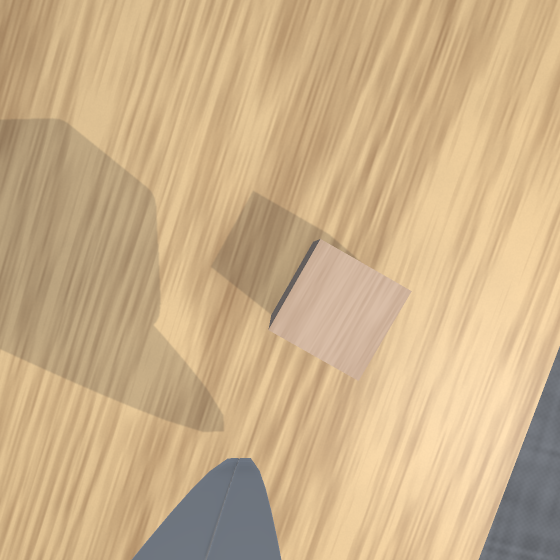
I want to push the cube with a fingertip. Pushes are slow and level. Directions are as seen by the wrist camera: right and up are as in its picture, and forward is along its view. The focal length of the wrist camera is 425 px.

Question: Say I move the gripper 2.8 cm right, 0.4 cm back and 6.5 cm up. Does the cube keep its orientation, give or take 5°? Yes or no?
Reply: No

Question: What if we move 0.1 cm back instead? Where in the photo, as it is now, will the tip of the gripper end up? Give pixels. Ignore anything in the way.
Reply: [239, 466]
